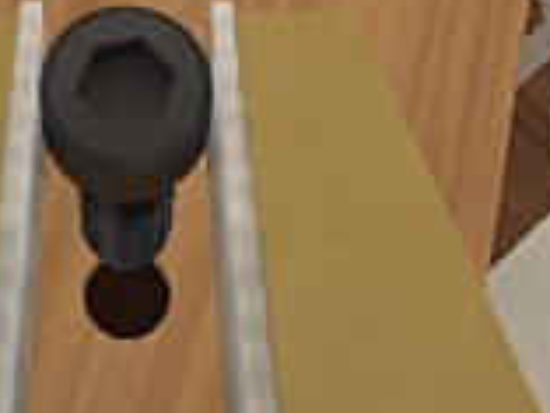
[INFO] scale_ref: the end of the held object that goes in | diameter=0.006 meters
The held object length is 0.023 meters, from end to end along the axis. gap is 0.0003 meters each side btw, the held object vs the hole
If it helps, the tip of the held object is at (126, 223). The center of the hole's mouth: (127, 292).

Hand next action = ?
It's lined up and straight, so slide it straight in.

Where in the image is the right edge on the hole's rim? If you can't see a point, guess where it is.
(171, 292)

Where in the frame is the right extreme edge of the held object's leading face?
(171, 223)

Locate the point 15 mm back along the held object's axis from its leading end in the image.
(126, 138)

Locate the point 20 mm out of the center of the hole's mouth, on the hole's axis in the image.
(127, 200)

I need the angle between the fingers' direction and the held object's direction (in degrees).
62

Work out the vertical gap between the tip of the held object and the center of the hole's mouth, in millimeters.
15

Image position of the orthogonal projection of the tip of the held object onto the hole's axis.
(127, 224)

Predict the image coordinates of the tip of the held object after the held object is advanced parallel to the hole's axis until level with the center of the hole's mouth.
(126, 291)

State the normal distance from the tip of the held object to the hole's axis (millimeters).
0
